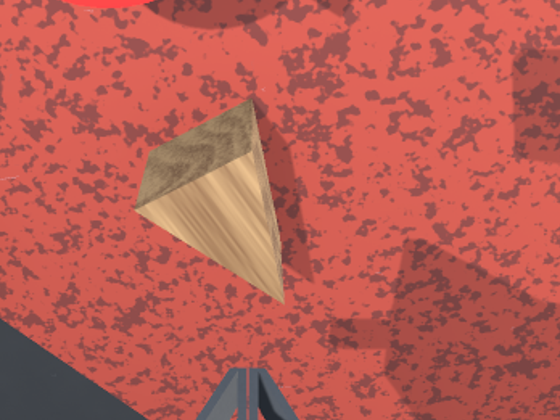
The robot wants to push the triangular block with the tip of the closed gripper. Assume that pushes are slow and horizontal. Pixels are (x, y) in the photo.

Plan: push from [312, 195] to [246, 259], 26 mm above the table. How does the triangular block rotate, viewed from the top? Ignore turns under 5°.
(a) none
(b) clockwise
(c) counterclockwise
b
